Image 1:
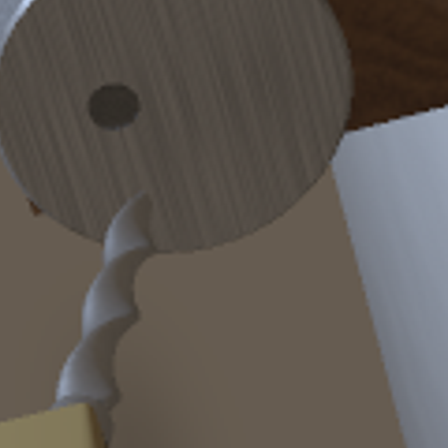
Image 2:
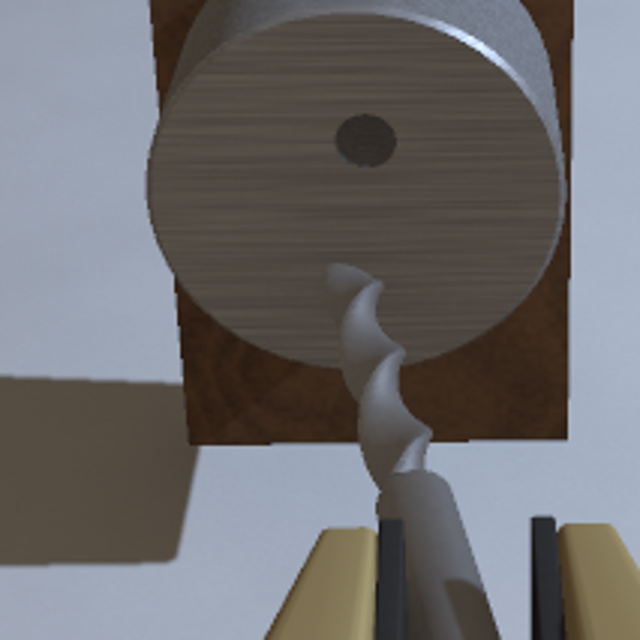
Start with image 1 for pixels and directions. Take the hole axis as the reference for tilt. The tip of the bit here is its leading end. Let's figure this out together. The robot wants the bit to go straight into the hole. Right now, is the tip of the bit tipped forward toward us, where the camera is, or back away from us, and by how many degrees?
Back away from us, 8 degrees.

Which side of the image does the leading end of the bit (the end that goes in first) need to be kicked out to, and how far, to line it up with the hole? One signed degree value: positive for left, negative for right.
11°

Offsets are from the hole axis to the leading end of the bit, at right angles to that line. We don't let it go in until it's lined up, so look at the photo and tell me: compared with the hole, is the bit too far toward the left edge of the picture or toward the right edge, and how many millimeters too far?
Toward the right edge, 1.2 mm
